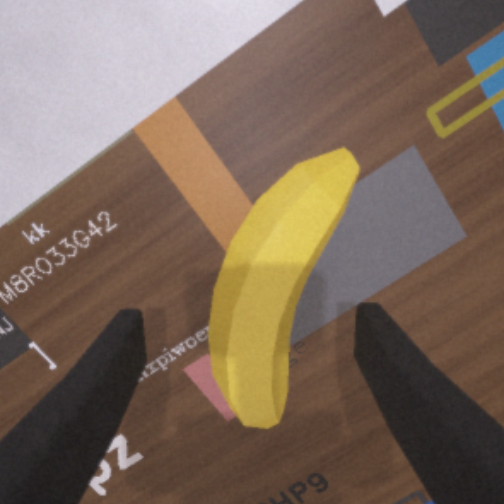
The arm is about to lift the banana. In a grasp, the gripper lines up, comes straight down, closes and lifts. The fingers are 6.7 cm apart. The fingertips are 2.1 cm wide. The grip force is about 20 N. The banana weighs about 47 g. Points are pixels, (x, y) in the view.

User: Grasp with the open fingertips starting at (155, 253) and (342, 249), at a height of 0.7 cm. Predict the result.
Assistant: It's held firmly, and lifts cleanly.
